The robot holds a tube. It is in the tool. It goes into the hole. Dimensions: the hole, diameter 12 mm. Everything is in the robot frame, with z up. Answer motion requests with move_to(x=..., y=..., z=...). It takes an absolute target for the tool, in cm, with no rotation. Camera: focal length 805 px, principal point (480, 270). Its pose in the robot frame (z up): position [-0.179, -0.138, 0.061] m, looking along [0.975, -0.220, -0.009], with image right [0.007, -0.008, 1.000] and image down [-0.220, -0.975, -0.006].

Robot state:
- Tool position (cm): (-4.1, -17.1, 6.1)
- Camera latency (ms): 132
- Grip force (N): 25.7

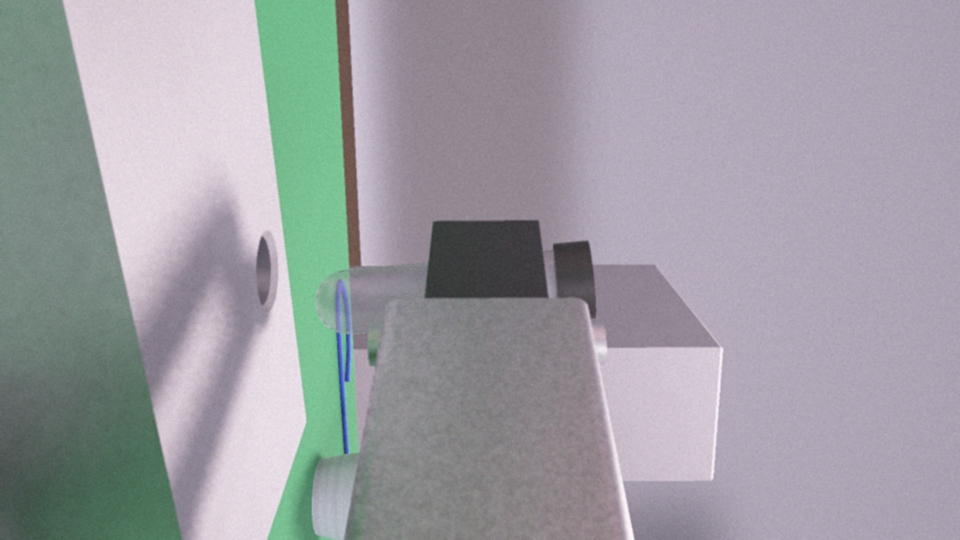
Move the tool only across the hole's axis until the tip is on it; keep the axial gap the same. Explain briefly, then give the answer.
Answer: Now at (-4.1, -17.1, 6.1)
Move by (-0.2, 0.7, 0.0)
x: -4.1 - 0.2 = -4.3
y: -17.1 + 0.7 = -16.4
z: 6.1 + 0.0 = 6.1
=> move_to(x=-4.3, y=-16.4, z=6.1)
